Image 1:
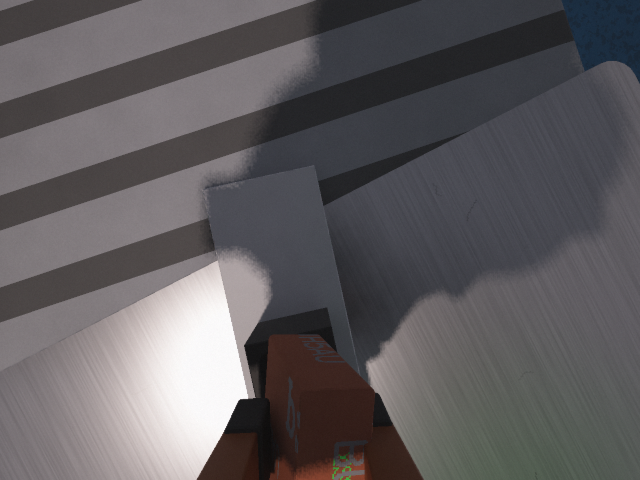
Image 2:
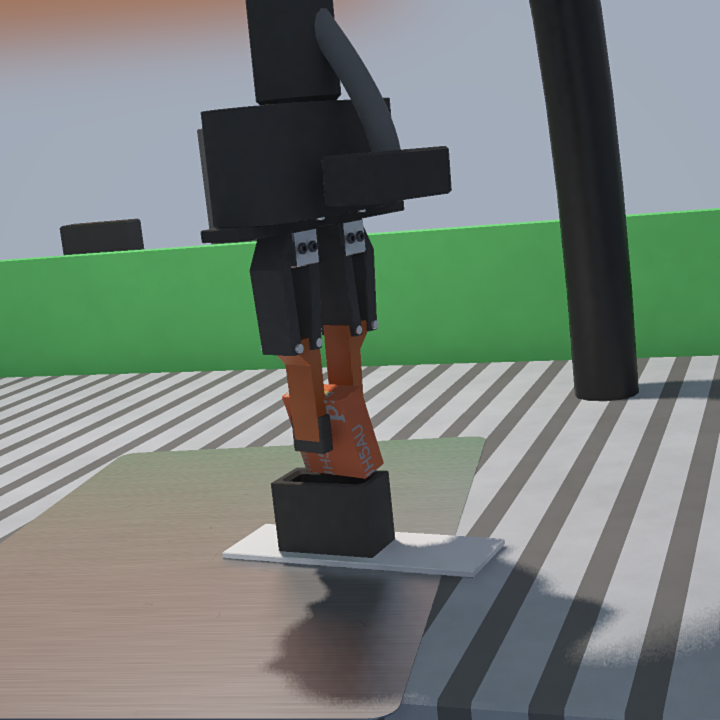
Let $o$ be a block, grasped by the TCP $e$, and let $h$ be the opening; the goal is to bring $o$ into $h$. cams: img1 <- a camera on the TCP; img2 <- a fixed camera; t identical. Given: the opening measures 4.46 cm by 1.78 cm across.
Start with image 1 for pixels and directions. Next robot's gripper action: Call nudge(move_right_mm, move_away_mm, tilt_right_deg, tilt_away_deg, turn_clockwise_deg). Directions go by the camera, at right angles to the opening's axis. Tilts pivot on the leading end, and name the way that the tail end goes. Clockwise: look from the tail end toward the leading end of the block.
nudge(5.2, 6.9, -14, -1, -16)
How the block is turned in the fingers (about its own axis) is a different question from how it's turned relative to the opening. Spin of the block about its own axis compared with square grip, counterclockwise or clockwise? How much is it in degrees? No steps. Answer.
6 degrees clockwise
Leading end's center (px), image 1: (291, 403)
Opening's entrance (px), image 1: (306, 420)
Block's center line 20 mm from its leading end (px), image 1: (305, 434)
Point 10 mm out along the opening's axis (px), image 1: (306, 434)
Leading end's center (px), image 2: (344, 467)
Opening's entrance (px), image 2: (329, 476)
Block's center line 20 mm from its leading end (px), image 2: (334, 433)
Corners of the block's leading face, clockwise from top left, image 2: (305, 471), (325, 456), (385, 462), (365, 478)
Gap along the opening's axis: 4.5 mm
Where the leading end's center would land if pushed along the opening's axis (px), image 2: (345, 475)
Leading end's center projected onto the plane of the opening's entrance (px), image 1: (291, 398)
